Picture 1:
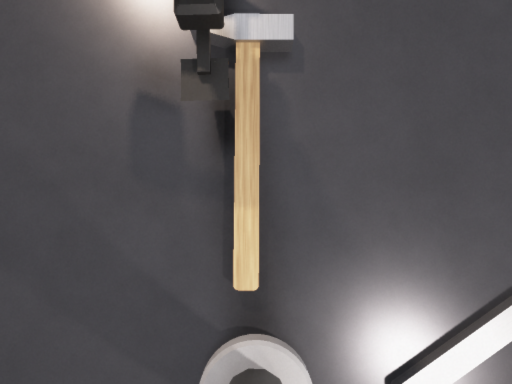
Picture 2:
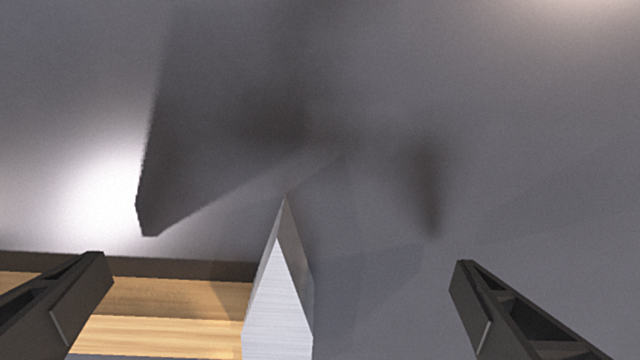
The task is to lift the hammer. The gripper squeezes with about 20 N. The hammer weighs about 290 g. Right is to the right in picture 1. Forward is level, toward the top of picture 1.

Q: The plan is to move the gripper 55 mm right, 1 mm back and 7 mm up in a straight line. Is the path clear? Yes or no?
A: No
